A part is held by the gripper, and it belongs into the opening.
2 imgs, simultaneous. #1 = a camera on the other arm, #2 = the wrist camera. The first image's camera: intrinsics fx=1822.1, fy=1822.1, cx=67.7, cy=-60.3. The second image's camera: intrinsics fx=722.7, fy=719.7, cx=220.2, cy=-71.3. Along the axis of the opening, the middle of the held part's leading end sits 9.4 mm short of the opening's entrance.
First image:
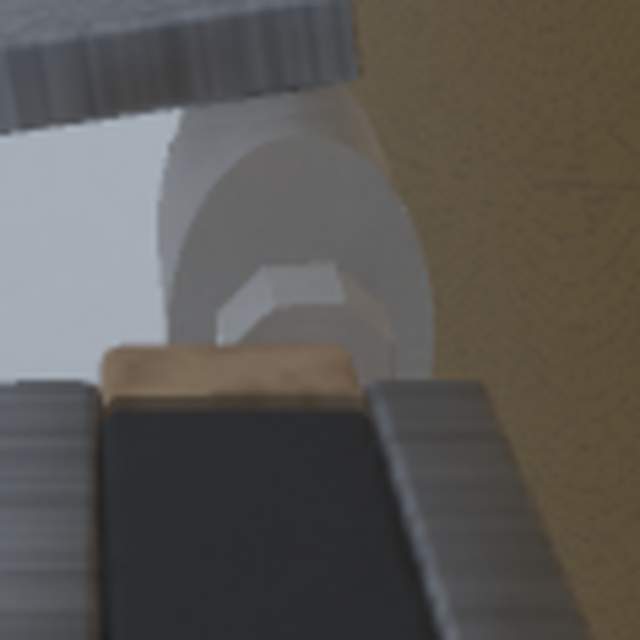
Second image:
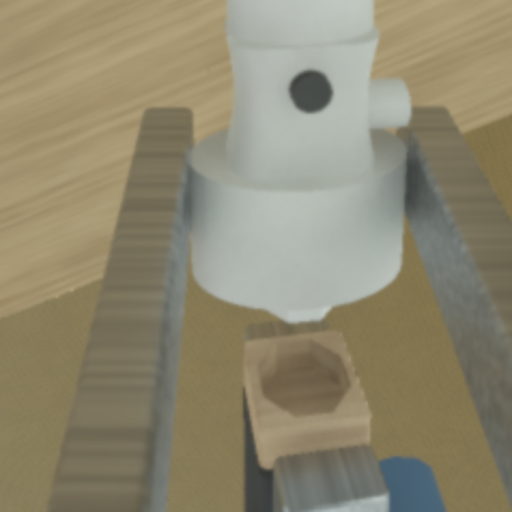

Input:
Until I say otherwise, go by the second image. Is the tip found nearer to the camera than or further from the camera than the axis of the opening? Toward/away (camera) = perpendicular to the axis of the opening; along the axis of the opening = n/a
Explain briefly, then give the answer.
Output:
The second image: tip at (296, 292), opening at (303, 375)
The first image: tip at (310, 379), opening at (224, 453)
Let g be the gap along the axis, d the offset away from the second image's camera, and s the offset to the right in the second image
s ≈ -1.2 mm
In the second image it looks 11.5 mm out along the axis: 0.69 g + 0.72 d = 11.5
In the first image it looks 7.0 mm across the axis (right is positive): 0.99 d - 0.11 s = 7.0
Solving: g = 9.4 mm, d = 6.9 mm
Final answer: Further
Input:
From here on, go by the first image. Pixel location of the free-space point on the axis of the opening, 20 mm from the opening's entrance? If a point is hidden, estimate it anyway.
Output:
(205, 320)
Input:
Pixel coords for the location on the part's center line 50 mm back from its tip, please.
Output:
(249, 134)
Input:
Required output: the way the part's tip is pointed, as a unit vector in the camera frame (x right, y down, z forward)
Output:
[-0.01, 0.26, -0.97]
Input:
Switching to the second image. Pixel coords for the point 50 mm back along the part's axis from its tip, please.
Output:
(300, 6)
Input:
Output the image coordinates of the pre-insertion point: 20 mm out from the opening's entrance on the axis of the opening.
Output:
(305, 268)
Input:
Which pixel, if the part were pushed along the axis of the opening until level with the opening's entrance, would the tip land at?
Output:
(296, 340)
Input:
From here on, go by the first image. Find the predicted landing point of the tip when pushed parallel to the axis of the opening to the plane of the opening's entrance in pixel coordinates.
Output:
(326, 446)
